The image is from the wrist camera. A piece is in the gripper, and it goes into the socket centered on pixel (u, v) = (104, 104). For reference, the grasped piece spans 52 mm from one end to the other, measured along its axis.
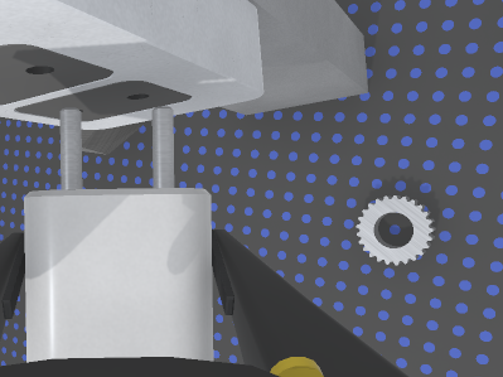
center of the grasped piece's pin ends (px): x=116, y=108
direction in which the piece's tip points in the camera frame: [-0.02, -1.00, 0.00]
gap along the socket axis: 4.5 mm
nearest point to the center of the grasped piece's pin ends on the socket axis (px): x=105, y=123
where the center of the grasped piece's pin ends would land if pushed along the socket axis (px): x=114, y=87

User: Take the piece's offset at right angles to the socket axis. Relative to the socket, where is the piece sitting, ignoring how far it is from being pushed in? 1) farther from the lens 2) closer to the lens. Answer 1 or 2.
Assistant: 2

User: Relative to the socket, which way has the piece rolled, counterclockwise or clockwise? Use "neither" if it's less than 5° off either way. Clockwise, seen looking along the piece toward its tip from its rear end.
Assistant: clockwise

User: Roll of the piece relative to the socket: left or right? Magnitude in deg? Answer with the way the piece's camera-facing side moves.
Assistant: right, 34°
